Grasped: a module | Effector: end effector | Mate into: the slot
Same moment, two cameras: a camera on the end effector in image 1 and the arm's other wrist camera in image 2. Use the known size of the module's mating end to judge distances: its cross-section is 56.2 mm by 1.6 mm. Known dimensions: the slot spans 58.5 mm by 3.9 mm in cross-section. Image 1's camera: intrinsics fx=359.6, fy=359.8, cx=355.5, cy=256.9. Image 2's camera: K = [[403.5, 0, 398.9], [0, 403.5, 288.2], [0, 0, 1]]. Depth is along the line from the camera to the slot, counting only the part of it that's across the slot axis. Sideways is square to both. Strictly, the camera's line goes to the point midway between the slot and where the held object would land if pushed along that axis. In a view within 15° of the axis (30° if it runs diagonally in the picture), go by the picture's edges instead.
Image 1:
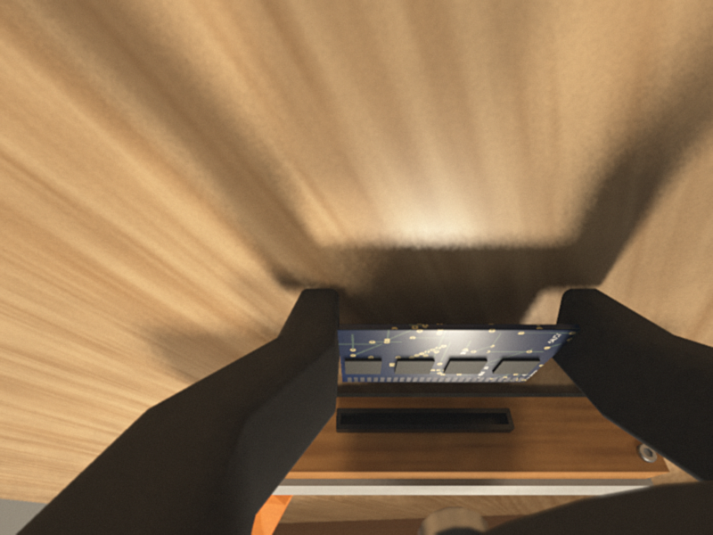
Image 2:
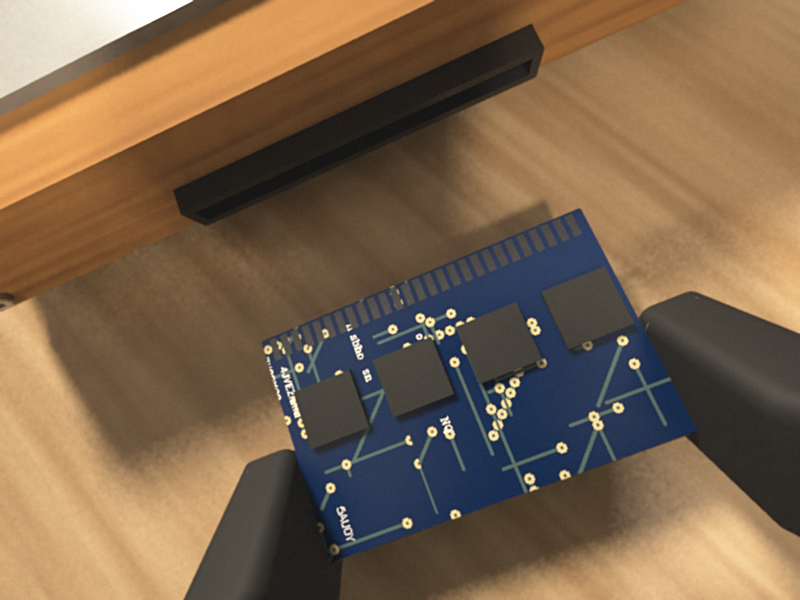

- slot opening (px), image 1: (424, 418)
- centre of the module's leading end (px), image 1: (433, 379)
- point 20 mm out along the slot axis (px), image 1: (433, 399)
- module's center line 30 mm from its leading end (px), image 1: (453, 337)
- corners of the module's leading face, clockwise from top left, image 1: (345, 377), (520, 376), (521, 382), (345, 382)
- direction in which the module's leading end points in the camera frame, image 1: [0.00, 0.61, 0.79]
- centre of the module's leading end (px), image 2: (415, 277)
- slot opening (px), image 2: (359, 144)
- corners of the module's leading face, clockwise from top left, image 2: (265, 339), (575, 209), (572, 212), (269, 339)
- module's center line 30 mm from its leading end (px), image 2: (489, 459)
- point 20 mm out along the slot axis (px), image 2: (404, 255)
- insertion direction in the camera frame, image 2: [-0.36, -0.91, 0.17]
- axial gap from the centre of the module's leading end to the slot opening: 22.8 mm
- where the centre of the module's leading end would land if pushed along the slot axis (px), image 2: (366, 158)
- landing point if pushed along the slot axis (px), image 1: (422, 403)
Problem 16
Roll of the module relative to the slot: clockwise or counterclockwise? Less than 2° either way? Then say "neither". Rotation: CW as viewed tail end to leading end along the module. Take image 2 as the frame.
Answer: neither
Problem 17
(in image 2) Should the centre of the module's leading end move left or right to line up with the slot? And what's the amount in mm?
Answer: left, 0.2 mm
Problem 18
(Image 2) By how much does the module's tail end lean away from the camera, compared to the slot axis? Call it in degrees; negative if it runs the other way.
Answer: -2.2
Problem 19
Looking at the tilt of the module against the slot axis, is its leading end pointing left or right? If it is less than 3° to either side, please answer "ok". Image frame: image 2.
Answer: ok
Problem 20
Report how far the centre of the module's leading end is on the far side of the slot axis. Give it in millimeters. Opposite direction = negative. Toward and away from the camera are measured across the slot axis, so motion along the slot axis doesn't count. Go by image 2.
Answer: 5.0
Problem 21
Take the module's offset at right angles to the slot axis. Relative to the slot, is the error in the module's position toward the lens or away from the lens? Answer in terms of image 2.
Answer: Away from the lens
